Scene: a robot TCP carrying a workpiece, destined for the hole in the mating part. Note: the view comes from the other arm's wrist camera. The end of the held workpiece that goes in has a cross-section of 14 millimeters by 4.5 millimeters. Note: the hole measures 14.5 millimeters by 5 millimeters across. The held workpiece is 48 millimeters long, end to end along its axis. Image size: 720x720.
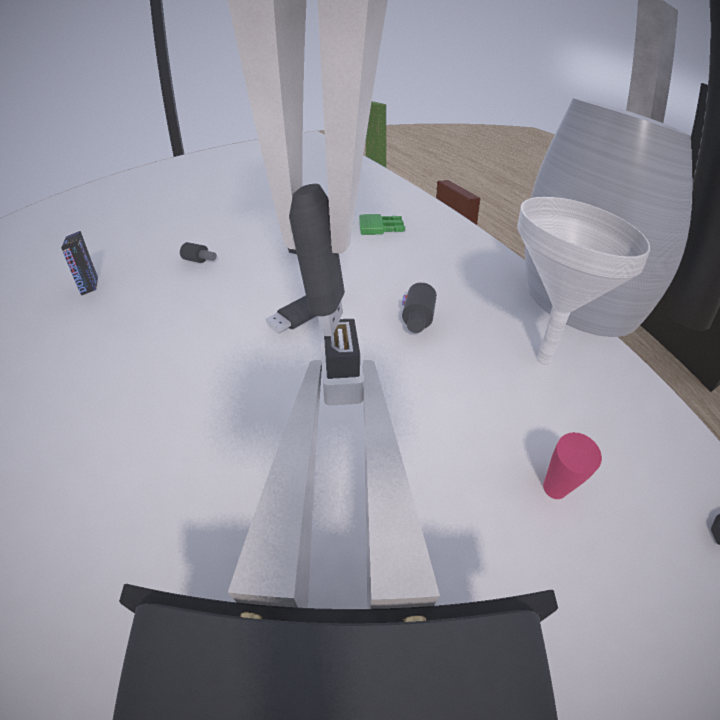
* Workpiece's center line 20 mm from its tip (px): (322, 273)
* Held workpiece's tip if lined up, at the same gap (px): (340, 323)

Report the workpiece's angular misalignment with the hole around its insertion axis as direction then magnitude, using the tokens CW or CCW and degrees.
CW 20

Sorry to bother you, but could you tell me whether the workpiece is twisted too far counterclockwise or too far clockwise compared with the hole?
Clockwise
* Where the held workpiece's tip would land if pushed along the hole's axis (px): (332, 336)
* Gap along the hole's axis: 5.7 mm

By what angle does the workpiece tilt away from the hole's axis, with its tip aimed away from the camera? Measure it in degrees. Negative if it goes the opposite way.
-2

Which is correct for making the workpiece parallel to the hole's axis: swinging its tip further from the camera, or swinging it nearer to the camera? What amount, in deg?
Further, 2°
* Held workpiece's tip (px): (331, 324)
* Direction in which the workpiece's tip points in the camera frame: [0.12, 0.76, 0.64]
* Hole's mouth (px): (340, 336)
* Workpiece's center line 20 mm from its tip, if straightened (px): (330, 273)
